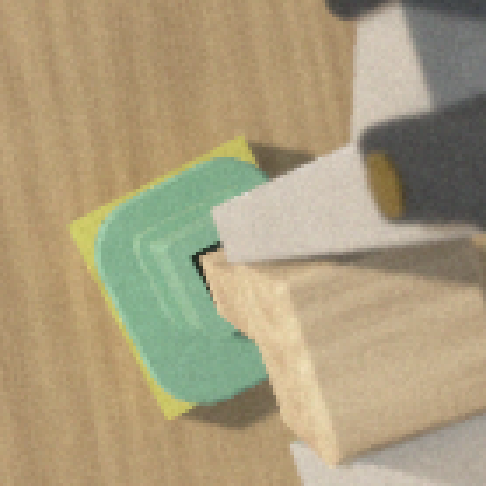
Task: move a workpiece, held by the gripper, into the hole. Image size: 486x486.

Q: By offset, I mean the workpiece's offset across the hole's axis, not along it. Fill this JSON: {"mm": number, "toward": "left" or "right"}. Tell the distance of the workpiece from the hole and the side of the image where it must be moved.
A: {"mm": 1, "toward": "right"}

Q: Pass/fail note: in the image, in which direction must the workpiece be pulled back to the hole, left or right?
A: Right

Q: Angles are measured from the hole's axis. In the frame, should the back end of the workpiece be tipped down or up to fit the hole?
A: up

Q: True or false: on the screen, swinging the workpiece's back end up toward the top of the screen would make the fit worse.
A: False

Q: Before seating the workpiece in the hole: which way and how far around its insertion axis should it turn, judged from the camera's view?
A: counterclockwise 8°

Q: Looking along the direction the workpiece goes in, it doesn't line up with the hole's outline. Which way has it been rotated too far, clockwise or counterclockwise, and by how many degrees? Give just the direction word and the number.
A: clockwise 8
